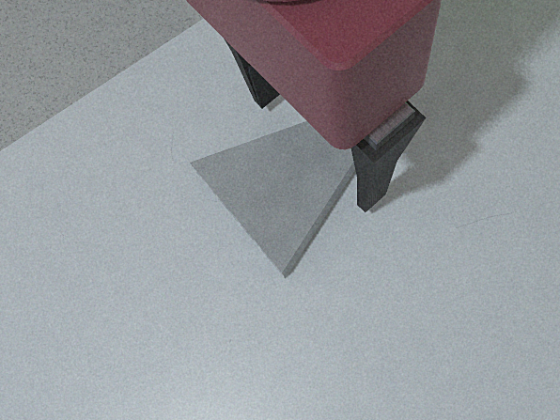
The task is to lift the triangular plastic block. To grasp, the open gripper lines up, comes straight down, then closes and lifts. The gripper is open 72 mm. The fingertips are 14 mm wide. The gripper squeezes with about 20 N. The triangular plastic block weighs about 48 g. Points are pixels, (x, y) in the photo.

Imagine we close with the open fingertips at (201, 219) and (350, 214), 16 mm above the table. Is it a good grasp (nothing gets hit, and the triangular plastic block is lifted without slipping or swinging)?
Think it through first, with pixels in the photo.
Way in: clear.
Between the pads: nothing. They close 3 mm short of it.
Answer: No.
